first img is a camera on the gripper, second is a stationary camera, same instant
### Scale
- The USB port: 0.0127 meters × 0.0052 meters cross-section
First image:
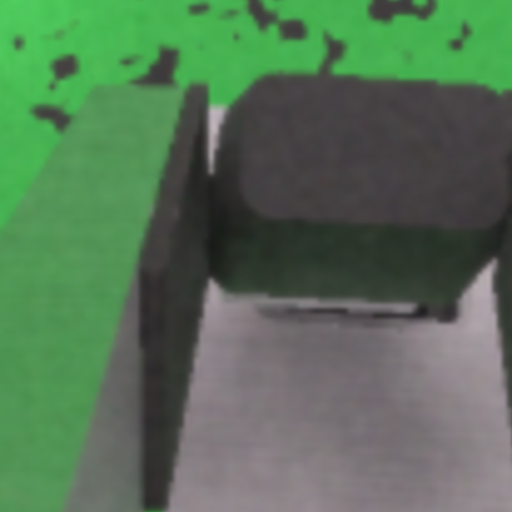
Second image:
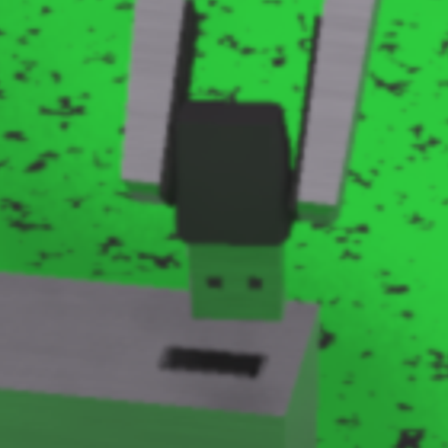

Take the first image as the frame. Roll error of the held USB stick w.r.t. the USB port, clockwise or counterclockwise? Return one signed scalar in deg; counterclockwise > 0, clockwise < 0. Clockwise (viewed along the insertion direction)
2.3

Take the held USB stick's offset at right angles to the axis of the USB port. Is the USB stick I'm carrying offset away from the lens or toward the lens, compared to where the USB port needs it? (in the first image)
It's offset toward the lens.

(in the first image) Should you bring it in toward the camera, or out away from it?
Out away from it

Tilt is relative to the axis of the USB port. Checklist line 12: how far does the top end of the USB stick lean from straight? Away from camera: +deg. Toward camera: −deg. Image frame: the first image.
-3.8°

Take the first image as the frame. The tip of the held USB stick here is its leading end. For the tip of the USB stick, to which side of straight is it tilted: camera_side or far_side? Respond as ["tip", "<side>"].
["tip", "far_side"]

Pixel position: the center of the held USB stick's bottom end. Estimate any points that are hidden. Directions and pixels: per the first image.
(319, 272)

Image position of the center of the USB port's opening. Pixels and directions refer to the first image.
(363, 277)

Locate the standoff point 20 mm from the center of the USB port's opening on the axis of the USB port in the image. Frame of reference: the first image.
(386, 178)

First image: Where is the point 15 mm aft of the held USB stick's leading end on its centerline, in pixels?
(345, 216)

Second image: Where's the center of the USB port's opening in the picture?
(213, 362)

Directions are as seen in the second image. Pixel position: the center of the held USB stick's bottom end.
(238, 313)

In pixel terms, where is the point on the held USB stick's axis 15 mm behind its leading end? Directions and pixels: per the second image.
(234, 211)

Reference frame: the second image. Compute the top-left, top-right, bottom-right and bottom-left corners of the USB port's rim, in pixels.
(169, 346), (264, 356), (257, 377), (161, 368)

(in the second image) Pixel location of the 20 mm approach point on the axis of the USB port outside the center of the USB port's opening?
(213, 233)

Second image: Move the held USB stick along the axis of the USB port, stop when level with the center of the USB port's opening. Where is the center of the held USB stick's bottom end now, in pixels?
(238, 356)

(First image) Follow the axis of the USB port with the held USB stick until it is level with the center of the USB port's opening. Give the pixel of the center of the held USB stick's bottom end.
(314, 301)
